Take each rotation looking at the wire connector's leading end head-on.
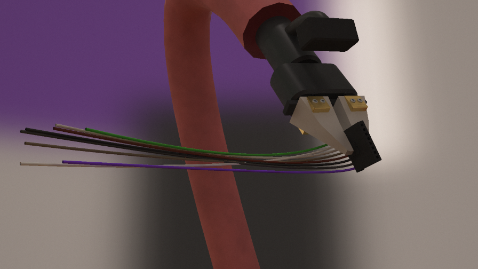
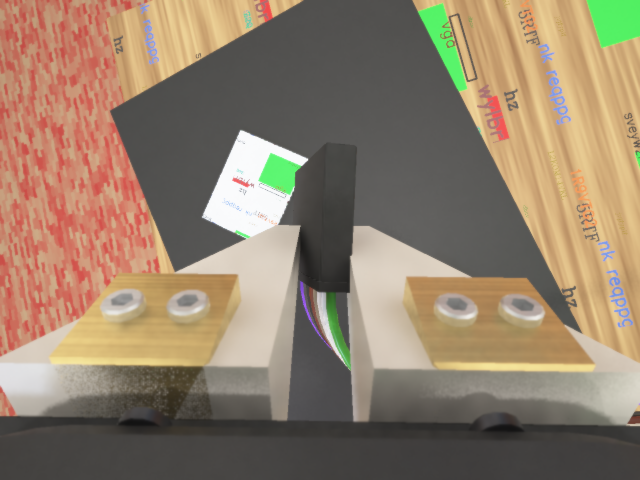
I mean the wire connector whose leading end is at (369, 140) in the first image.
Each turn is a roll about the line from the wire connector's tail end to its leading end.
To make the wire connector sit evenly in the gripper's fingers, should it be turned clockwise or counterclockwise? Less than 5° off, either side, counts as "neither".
Clockwise

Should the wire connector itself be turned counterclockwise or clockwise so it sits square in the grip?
Clockwise
